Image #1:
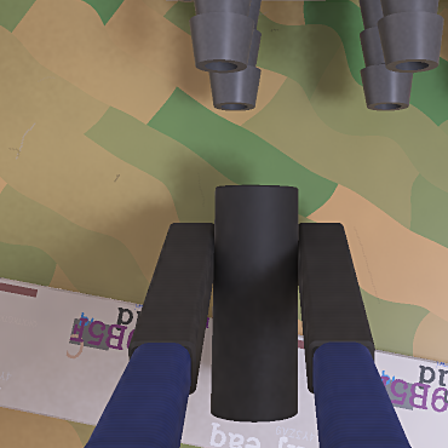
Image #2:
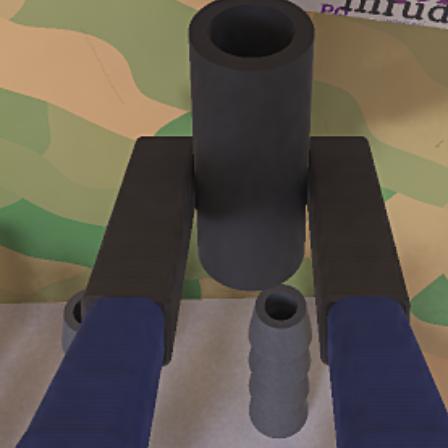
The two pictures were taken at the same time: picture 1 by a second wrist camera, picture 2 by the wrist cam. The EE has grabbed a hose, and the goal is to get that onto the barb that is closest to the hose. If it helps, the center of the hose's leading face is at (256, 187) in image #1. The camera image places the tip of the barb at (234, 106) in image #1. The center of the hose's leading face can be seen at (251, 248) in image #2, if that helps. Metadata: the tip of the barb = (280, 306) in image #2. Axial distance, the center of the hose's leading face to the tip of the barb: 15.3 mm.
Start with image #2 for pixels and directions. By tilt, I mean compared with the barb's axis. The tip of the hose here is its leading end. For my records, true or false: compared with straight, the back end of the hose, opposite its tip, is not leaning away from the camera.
False

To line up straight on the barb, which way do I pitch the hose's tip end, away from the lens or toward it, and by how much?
Away from the lens, 2.8°

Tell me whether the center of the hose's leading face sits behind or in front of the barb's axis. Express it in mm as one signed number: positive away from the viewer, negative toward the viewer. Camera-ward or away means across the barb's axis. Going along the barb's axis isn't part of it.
-1.3

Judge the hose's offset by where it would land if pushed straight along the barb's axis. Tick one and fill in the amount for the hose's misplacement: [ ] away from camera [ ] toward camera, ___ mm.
Toward camera, 1.3 mm
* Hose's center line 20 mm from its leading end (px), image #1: (255, 300)
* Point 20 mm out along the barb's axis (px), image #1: (232, 213)
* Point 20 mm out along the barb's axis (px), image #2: (282, 220)
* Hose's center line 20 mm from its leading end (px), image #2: (251, 145)
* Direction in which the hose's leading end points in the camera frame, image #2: [-0.01, 0.82, 0.57]
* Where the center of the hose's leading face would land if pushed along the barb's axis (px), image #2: (251, 313)
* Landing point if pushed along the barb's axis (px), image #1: (257, 105)

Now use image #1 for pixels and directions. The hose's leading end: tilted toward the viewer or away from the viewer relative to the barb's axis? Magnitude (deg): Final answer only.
2.8 degrees toward

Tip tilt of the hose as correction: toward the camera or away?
As correction, the tip should be tilted 2.8° away from the camera.
